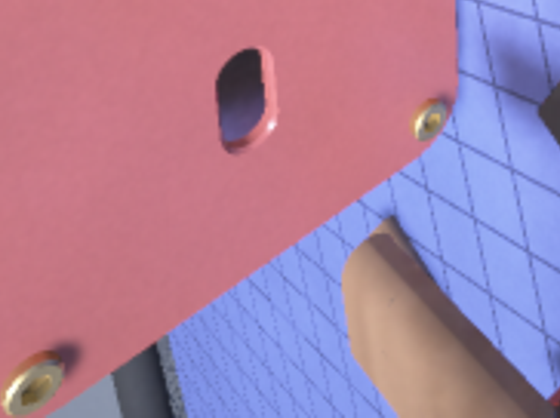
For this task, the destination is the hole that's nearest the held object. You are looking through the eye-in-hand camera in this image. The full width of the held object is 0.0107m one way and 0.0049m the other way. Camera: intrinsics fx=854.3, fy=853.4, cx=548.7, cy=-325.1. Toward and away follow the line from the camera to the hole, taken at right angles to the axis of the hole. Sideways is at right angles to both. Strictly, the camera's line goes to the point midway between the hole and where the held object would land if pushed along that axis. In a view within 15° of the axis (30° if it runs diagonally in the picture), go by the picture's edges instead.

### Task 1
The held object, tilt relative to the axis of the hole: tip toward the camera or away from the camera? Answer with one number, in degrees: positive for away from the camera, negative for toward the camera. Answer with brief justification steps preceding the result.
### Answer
If it were straight, the held object would be seen about 56° from end-on
It's seen about 49° from end-on
Its tail end leans 56 - 49 = 7° toward the camera, so its tip points away from the camera
Final answer: +7
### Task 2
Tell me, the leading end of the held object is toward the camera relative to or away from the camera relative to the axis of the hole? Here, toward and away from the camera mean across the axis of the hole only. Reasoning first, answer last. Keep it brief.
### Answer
Tip at [373, 297], hole at [247, 100]
Gap along the axis ≈ 23.9 mm
Pushed straight in, it lands at [235, 131]
Its miss has a component of 14.1 px away from the camera
Scale that way ≈ 7.3 px/mm
Offset = 14.1 / 7.3 = 1.9 mm
Final answer: Away
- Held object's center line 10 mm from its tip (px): [446, 383]
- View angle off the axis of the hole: 44 degrees
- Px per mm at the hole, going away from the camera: 7.3
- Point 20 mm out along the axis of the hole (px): [359, 227]
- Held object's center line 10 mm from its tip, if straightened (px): [452, 392]
